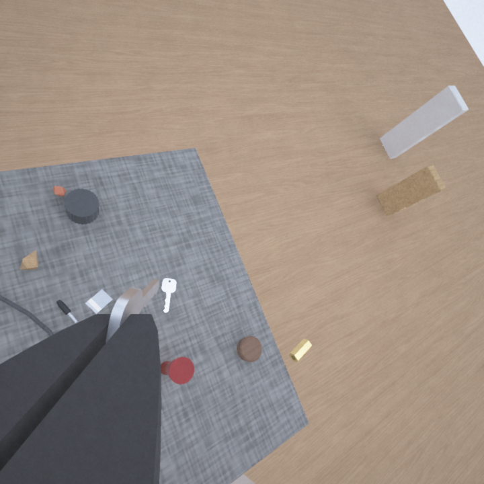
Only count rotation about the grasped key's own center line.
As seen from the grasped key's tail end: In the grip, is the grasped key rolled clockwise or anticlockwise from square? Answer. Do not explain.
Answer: Clockwise
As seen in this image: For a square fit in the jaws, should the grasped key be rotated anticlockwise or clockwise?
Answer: Anticlockwise
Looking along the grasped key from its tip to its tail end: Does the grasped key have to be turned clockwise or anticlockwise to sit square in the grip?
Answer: Clockwise
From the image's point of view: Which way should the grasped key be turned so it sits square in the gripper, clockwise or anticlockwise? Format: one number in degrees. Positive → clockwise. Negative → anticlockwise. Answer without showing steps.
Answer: -14
